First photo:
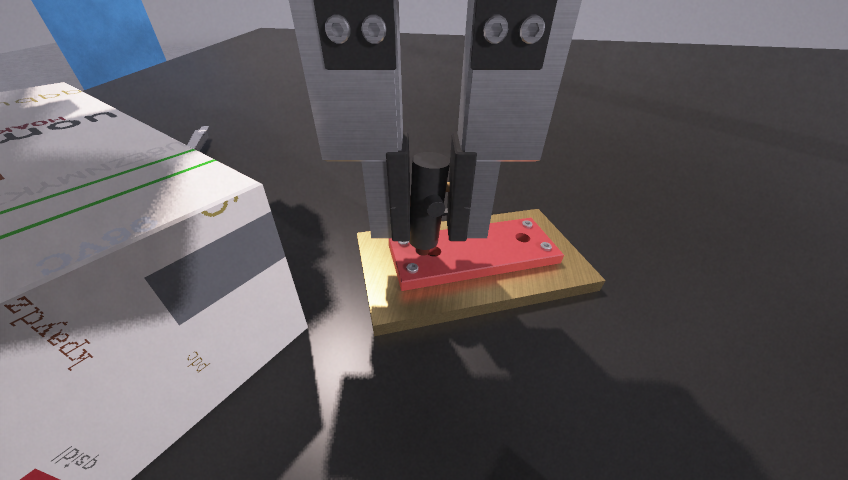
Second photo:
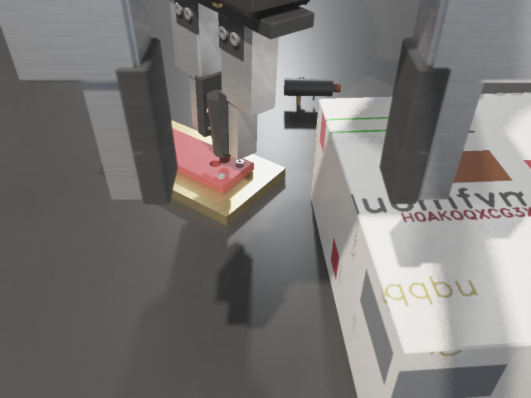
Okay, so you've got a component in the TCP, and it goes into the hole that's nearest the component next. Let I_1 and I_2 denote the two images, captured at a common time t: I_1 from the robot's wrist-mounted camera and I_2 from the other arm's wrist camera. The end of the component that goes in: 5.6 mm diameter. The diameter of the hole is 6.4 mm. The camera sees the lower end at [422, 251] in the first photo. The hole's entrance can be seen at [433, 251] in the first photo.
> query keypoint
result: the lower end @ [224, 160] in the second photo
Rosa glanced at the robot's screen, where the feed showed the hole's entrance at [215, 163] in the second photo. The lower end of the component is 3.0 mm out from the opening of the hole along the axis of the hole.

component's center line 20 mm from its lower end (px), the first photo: [426, 208]
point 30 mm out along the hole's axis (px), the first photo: [438, 186]
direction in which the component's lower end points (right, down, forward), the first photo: [-0.07, 0.78, 0.62]
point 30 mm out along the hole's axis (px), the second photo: [211, 114]
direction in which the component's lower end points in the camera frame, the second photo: [0.03, 0.79, 0.61]
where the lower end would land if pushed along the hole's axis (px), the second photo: [225, 165]
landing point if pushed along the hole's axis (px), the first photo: [422, 256]

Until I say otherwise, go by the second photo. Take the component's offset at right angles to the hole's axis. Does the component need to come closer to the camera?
No.

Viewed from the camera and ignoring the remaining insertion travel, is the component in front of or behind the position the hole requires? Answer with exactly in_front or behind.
in_front

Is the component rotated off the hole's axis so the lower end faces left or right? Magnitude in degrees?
2° right
